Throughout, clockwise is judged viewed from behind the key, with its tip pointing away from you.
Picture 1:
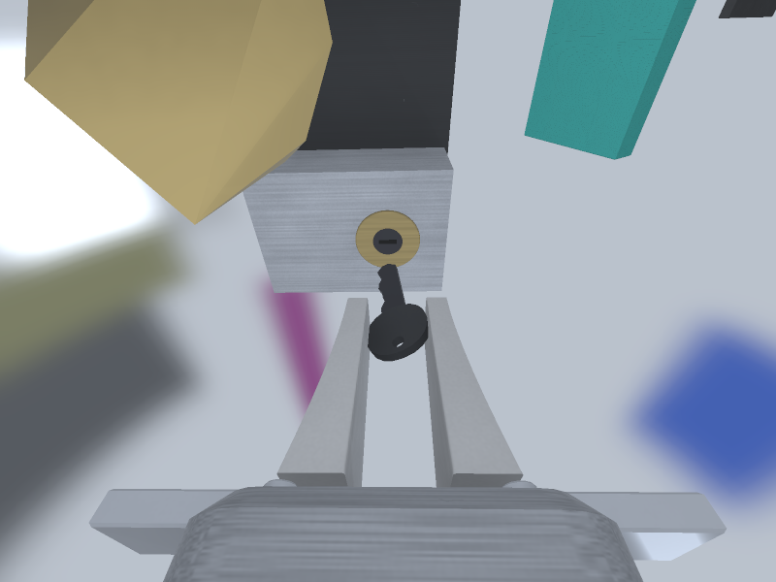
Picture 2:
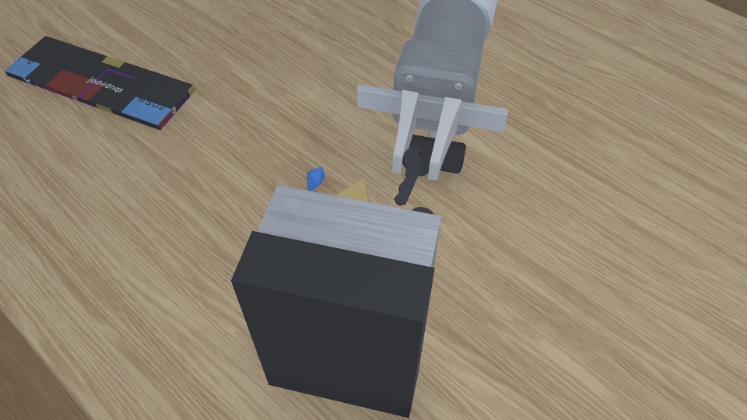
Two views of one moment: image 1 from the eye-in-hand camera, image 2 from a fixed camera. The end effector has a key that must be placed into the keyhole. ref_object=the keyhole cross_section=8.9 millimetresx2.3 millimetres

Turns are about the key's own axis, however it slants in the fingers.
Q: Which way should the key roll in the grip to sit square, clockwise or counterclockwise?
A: Clockwise

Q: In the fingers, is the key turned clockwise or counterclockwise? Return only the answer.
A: Counterclockwise
